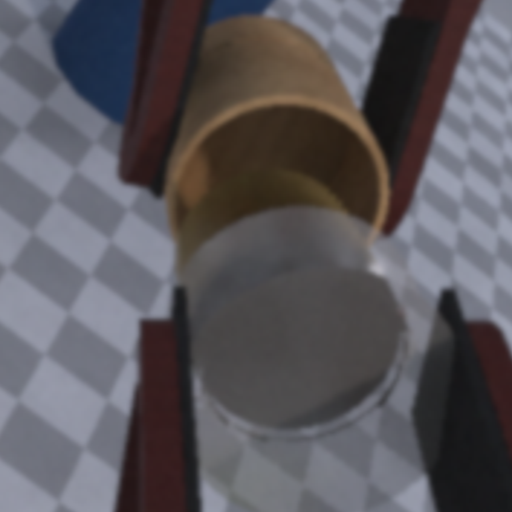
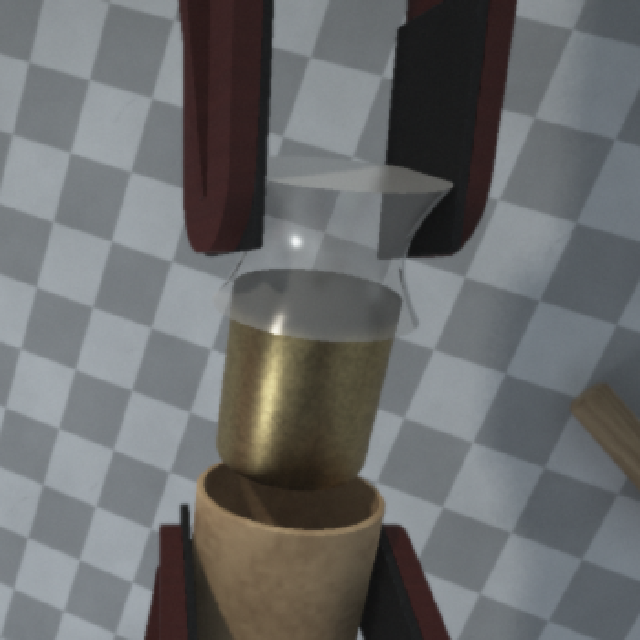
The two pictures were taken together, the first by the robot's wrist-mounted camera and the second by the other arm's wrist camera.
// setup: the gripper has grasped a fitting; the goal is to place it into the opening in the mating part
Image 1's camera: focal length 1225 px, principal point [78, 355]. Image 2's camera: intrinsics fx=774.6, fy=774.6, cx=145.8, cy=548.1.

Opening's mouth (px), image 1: [277, 202]
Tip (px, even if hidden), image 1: [263, 253]
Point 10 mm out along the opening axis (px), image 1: [285, 229]
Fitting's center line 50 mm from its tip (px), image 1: [318, 399]
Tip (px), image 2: [288, 456]
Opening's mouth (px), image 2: [290, 489]
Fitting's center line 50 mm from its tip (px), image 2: [337, 175]
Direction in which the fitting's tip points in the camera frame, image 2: [-0.05, 0.83, 0.55]
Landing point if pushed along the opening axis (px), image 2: [285, 474]
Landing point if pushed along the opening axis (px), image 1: [260, 242]
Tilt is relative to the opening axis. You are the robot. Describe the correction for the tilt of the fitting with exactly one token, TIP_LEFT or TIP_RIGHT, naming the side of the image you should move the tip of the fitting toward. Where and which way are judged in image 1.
TIP_RIGHT
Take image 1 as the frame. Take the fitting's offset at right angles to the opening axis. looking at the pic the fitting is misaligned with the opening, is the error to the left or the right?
to the left
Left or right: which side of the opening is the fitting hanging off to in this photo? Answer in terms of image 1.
left
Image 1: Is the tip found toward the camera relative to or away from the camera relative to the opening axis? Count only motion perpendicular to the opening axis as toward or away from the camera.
Away
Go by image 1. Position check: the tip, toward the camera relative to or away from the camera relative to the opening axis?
Away
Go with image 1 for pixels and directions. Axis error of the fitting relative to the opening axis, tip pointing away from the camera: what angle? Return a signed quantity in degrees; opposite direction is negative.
+4
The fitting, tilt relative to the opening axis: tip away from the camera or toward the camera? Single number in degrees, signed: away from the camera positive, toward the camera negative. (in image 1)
+4
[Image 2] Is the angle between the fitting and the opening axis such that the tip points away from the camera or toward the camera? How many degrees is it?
Away, 5°
